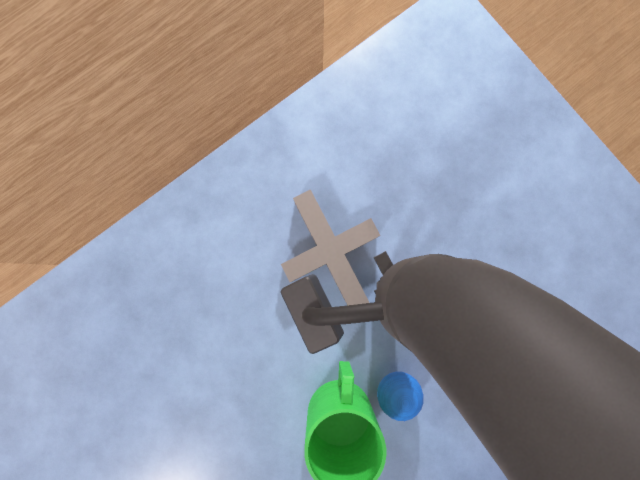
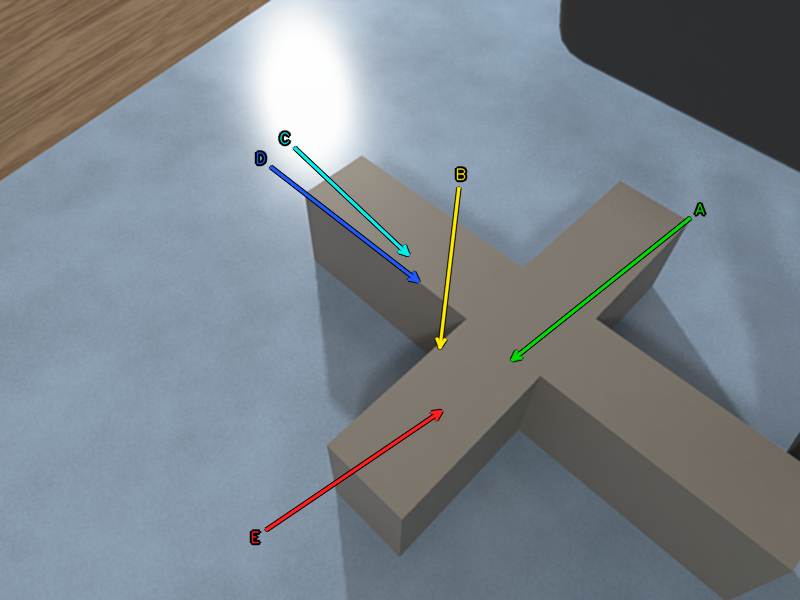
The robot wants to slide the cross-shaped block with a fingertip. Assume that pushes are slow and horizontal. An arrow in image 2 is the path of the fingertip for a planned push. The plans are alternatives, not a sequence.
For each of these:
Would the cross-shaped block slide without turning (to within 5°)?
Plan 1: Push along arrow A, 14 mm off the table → Yes.
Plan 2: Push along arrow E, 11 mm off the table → Yes.
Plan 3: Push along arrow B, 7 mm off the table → No.
